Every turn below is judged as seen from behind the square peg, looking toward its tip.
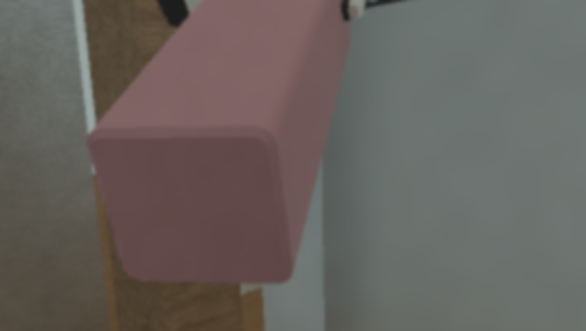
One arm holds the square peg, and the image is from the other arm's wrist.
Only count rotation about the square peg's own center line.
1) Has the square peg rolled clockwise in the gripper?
No

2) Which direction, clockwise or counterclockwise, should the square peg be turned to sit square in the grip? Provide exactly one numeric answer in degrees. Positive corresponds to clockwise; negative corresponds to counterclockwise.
+9.1
